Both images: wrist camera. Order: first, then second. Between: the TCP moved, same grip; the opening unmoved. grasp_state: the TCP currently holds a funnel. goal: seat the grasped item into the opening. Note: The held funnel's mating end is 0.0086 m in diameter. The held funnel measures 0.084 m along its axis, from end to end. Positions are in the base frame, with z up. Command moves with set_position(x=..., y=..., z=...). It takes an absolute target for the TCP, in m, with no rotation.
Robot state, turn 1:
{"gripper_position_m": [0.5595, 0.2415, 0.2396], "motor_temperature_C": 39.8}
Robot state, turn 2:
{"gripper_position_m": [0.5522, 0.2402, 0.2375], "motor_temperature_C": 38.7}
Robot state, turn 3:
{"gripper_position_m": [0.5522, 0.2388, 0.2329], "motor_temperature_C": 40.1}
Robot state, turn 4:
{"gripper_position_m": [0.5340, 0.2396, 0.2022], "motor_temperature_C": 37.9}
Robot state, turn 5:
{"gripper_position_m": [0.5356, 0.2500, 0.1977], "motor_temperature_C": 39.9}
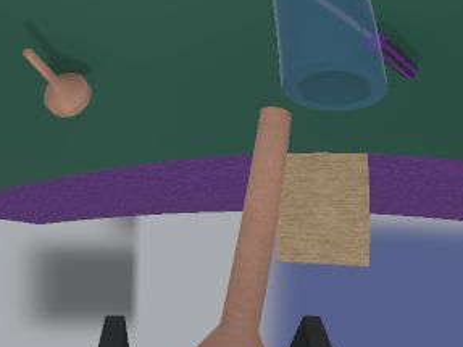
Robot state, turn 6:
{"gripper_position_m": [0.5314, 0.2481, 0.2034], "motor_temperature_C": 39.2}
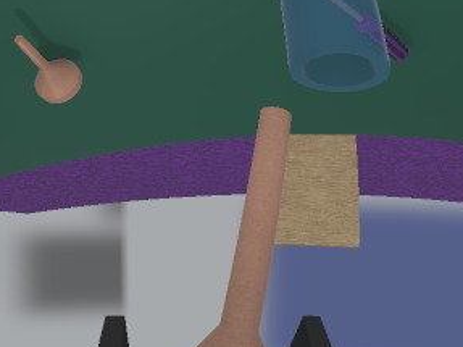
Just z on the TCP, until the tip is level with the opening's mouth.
set_position(x=0.5314, y=0.2481, z=0.1938)
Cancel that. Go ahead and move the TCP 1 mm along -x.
set_position(x=0.5304, y=0.2481, z=0.2034)
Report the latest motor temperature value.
39.2 C
